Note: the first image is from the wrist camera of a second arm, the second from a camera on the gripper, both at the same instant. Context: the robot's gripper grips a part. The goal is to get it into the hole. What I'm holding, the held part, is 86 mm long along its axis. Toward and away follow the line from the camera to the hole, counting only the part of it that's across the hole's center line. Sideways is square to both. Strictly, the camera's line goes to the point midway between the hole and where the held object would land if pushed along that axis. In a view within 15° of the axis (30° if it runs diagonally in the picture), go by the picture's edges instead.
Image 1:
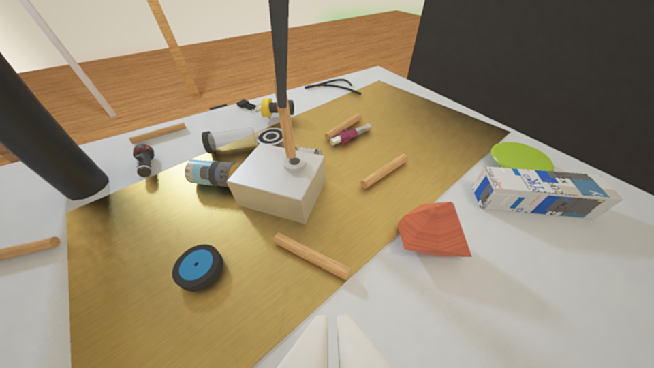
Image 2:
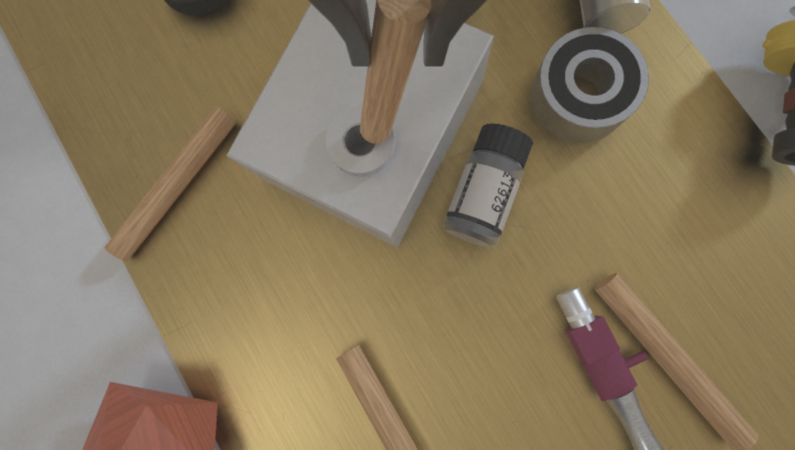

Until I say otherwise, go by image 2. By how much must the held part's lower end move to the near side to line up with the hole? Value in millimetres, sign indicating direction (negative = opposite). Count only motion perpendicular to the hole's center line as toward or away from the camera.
0.6
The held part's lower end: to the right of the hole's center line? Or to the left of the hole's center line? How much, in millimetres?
Right, 7.2 mm
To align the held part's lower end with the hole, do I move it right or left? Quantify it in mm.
Left, 7.2 mm
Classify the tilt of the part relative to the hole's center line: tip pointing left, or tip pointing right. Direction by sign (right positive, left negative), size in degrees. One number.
-10
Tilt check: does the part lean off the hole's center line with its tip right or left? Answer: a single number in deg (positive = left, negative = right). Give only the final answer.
10
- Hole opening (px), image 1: (294, 161)
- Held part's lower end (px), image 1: (291, 155)
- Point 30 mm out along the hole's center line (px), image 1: (291, 140)
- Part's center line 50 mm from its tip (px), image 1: (284, 114)
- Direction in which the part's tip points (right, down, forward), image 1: [0.05, 0.81, 0.59]
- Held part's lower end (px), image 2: (375, 128)
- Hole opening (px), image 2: (359, 139)
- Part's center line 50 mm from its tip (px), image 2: (388, 70)
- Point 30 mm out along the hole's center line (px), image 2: (346, 111)
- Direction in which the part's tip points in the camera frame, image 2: [-0.12, 0.14, 0.98]
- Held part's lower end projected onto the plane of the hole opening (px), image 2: (376, 130)
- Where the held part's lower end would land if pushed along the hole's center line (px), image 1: (291, 157)
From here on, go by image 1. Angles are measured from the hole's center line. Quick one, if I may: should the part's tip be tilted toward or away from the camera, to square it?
Away
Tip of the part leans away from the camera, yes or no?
No
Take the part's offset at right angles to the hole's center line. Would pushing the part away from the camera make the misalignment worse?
Yes
